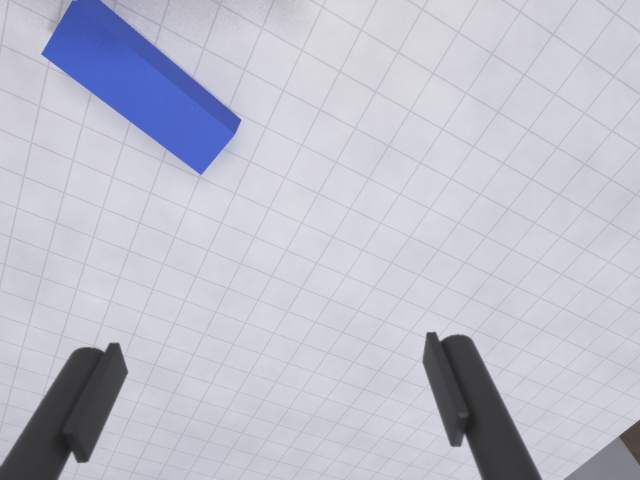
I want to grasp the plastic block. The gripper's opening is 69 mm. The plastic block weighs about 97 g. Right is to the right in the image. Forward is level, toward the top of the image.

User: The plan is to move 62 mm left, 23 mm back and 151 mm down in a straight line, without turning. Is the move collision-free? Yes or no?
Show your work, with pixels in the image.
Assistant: Path of the gripper's tip: [275, 351] to [178, 189]
Height above the table: 205 mm to 54 mm
Nothing is in the way.
Answer: Yes
